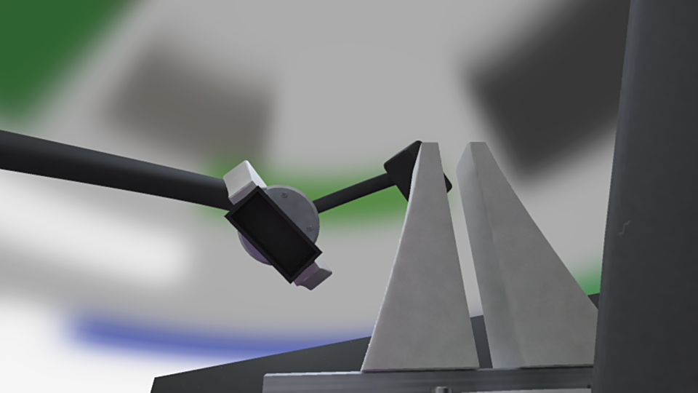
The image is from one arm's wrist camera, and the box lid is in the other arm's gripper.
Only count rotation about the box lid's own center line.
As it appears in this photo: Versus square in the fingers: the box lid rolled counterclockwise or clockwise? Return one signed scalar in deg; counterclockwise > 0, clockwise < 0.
6

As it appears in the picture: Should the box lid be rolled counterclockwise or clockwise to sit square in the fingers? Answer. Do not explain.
clockwise

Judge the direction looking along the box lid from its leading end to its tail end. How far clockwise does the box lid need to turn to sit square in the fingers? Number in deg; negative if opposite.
6
